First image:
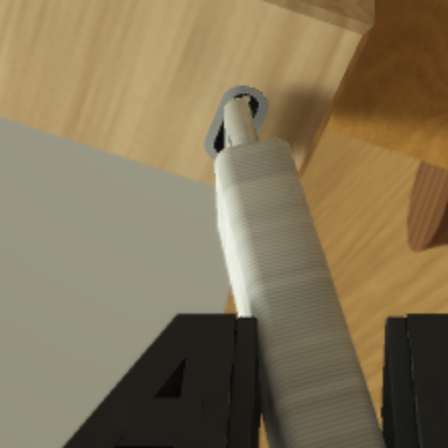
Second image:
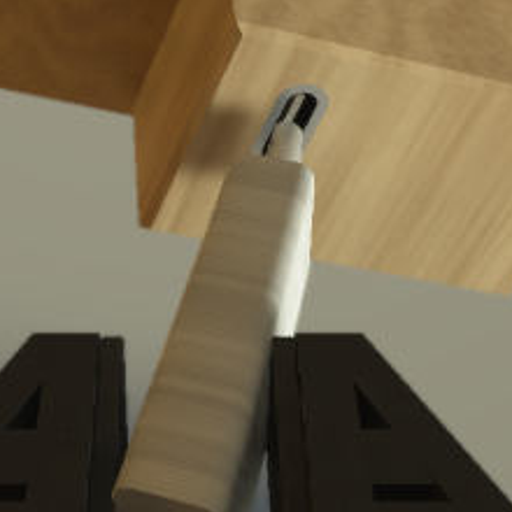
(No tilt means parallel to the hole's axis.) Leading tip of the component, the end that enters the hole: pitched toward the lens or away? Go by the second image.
Away

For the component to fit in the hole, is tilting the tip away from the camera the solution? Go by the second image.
No

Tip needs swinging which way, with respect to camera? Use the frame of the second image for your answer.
Toward the camera.

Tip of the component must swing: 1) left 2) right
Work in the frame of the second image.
1

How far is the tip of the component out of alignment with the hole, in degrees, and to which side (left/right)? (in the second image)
18.0 degrees, right

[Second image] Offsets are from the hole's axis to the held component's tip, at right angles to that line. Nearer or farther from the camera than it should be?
farther

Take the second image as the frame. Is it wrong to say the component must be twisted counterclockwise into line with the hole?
Yes

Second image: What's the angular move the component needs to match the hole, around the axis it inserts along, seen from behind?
19.6 degrees clockwise

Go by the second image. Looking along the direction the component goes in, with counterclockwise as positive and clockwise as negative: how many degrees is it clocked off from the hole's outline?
19.6°

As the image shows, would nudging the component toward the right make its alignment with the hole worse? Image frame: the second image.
No

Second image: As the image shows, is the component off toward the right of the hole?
No
